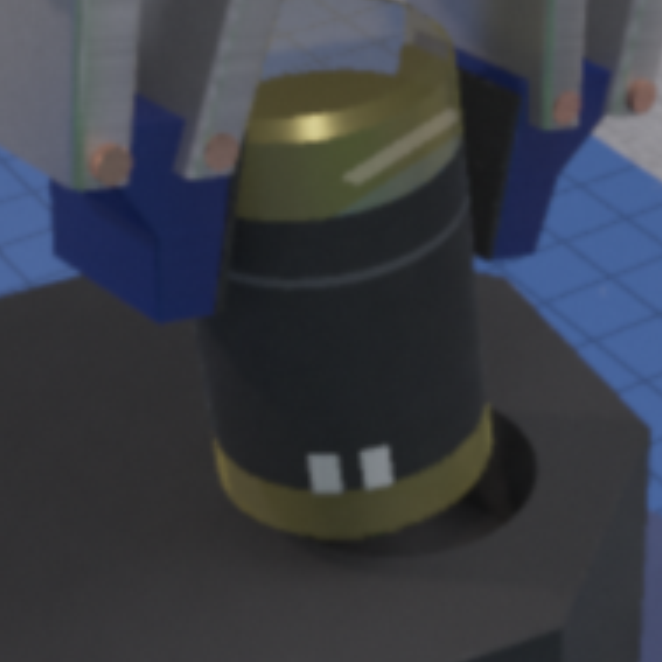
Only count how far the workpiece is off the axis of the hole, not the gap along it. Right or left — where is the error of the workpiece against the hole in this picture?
Left
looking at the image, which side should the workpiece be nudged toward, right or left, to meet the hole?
right
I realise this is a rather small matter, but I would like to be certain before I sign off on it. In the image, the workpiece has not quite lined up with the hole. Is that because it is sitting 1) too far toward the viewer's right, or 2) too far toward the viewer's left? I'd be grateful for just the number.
2
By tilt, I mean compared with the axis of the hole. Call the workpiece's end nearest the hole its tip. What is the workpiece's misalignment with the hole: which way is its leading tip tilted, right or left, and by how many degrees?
Right, 4 degrees
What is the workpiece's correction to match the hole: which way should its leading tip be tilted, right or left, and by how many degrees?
Left, 4 degrees
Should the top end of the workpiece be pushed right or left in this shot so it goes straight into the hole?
Right.
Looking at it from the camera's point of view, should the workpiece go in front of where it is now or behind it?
behind
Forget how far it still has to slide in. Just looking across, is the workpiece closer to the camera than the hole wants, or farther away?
closer
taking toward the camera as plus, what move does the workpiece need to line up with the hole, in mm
-4 mm
